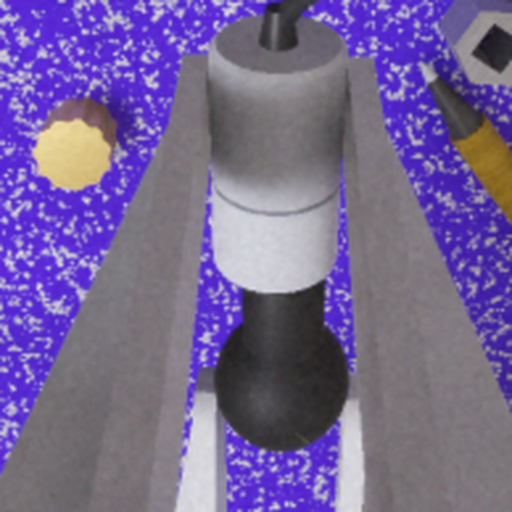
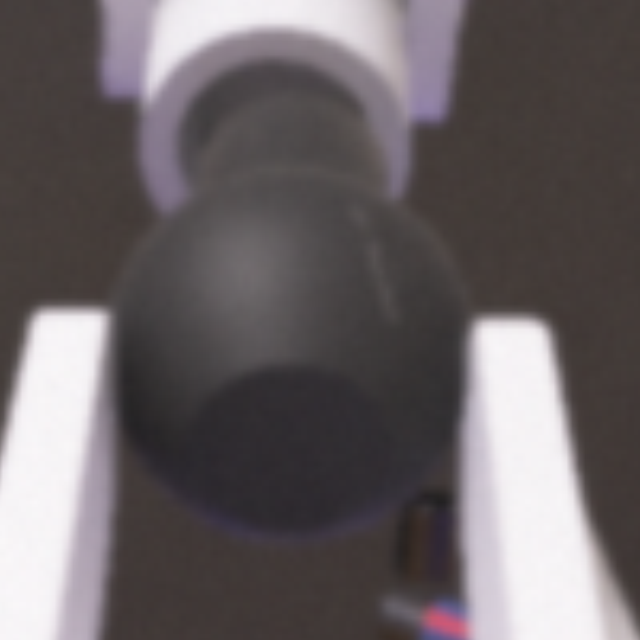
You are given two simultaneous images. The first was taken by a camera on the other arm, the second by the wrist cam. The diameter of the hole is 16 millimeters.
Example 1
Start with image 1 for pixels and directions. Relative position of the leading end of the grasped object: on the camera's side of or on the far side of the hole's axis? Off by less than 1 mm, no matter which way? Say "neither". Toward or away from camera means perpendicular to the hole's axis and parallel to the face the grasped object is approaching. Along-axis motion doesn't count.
neither
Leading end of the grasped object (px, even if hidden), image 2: (295, 176)
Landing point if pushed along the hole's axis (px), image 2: (296, 153)
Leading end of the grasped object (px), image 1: (284, 268)
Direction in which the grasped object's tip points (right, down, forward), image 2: [-0.04, -0.53, 0.85]
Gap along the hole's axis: 4.1 mm
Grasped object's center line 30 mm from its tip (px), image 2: (291, 373)
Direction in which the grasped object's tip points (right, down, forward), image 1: [0.03, -0.85, -0.52]
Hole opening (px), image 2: (275, 150)
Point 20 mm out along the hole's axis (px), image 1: (273, 335)
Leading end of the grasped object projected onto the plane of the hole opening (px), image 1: (284, 250)
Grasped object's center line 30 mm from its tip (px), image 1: (281, 388)
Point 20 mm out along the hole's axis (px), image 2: (270, 270)
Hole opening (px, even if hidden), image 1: (275, 251)
